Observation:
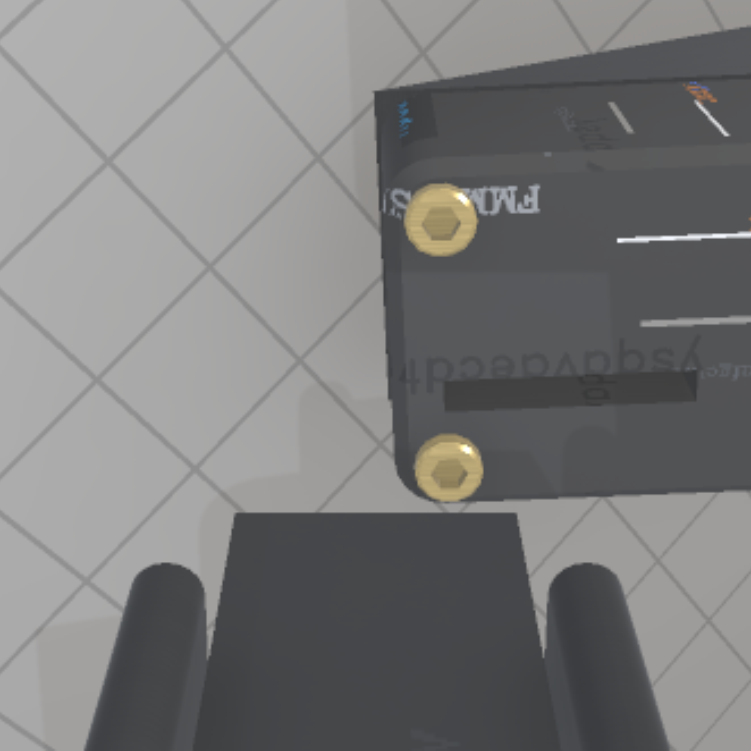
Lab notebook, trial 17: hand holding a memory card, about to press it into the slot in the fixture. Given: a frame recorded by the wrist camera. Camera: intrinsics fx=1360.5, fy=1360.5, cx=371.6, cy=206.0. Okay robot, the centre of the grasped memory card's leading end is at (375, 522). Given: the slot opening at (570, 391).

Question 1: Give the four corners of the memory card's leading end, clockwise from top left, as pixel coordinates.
(235, 512), (516, 512), (515, 533), (235, 533)

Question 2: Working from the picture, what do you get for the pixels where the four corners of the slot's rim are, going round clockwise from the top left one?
(443, 380), (697, 370), (696, 401), (444, 412)

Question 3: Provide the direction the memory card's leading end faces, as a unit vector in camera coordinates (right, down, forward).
[0.00, -0.32, 0.95]

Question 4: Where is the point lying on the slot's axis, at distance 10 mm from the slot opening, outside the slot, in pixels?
(585, 439)

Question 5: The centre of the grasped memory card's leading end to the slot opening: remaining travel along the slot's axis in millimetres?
21.7 mm

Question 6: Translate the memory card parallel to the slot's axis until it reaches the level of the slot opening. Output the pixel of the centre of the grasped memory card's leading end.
(375, 406)

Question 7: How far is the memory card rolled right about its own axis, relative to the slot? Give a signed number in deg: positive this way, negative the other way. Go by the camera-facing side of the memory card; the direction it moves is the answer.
2.7

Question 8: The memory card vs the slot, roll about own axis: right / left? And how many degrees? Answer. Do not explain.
right, 2.7°

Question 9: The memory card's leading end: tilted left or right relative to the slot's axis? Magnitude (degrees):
0.0°

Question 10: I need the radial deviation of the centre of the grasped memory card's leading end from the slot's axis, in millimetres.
19.7 mm
